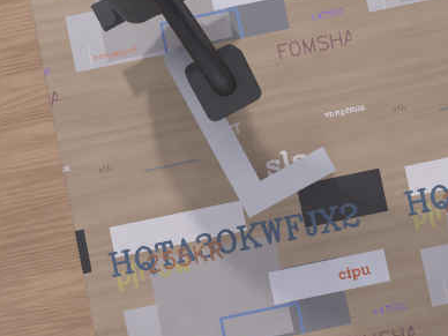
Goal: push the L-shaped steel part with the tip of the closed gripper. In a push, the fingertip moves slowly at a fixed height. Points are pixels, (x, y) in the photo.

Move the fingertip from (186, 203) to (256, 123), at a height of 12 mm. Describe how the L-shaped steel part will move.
It slides along with almost no turn.
